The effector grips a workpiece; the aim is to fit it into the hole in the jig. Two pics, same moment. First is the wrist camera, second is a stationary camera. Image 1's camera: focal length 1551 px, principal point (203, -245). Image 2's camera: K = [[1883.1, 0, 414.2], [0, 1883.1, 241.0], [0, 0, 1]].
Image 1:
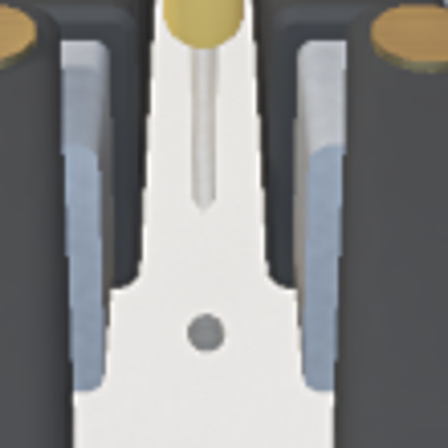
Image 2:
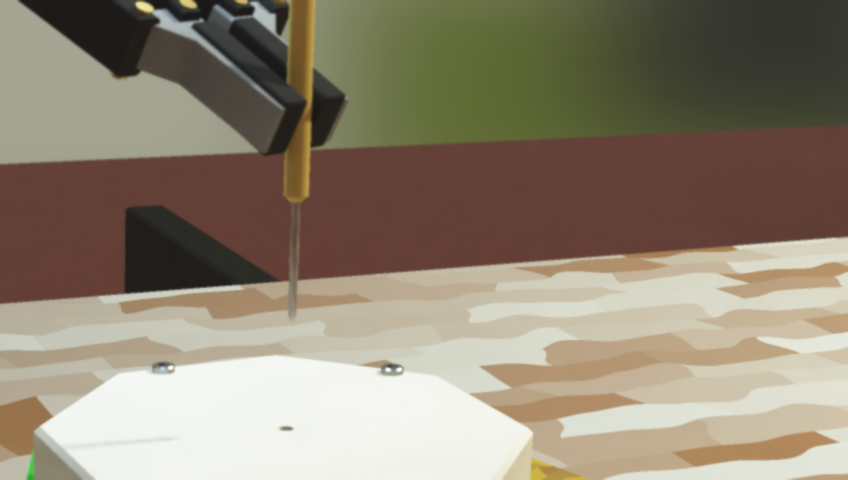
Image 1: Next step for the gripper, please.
It's lined up and straight, so guide it straight in.
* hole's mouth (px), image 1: (206, 333)
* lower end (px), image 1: (203, 211)
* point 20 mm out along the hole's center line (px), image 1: (206, 253)
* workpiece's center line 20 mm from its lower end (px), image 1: (203, 105)
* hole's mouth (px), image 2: (286, 428)
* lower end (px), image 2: (291, 326)
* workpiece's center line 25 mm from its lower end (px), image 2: (294, 230)
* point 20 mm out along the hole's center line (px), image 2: (288, 354)
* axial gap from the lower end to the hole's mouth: 27.7 mm
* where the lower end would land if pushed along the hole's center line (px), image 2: (288, 428)
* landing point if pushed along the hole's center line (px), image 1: (203, 326)
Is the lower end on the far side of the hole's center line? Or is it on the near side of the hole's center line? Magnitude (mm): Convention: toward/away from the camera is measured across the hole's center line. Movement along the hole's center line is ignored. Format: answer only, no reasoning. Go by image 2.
near side, 0.2 mm
